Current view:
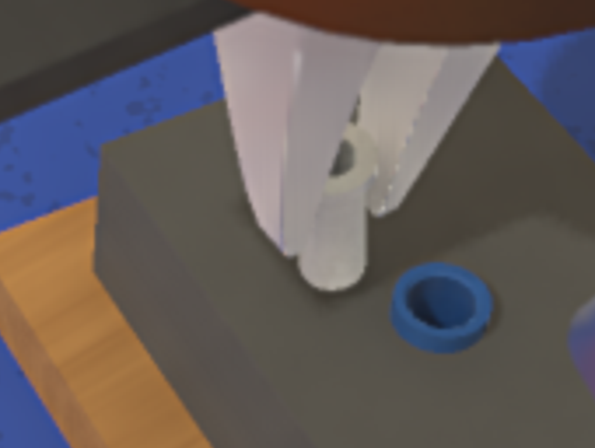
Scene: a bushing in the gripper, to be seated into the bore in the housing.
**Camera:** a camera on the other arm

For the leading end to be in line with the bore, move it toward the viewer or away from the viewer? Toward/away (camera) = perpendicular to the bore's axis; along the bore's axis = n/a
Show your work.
Leading end at (332, 263), bore at (442, 299)
Gap along the axis ≈ 0.8 mm
Pushed straight in, it lands at (331, 267)
Its miss has a component of 7.5 px away from the viewer
Scale that way ≈ 6.03 px/mm
Offset = 7.5 / 6.03 = 1.2 mm
So: Toward
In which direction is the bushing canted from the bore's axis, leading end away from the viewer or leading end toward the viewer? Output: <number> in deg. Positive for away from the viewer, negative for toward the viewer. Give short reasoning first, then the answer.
Leading end at (332, 263)
10 mm back along its center line: (331, 217)
If it were straight, that would be at (343, 212)
The difference has a component of 7.2 px toward the viewer
At about 6.08 px/mm, that's 7.2 / 6.08 = 1.2 mm
Its top leans asin(1.2 / 10) = 7° that way, so its leading end points away from the viewer
So: +7
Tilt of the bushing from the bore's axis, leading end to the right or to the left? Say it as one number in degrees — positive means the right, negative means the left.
+7
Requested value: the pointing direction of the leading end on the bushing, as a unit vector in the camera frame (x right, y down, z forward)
[0.22, 0.51, 0.83]
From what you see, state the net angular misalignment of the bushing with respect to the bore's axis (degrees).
10°
